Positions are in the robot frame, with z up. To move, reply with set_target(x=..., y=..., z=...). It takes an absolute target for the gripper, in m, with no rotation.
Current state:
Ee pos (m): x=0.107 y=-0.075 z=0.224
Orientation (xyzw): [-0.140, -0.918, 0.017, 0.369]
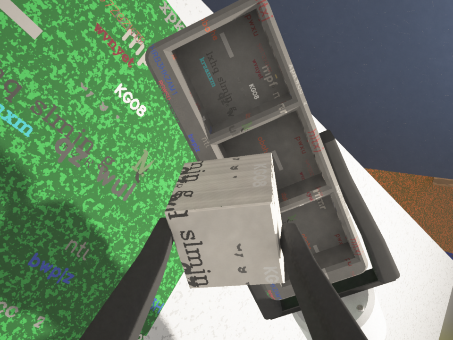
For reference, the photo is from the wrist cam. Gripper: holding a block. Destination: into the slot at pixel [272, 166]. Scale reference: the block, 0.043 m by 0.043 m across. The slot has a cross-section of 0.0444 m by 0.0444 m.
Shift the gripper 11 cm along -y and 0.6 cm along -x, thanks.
set_target(x=0.101, y=-0.185, z=0.224)
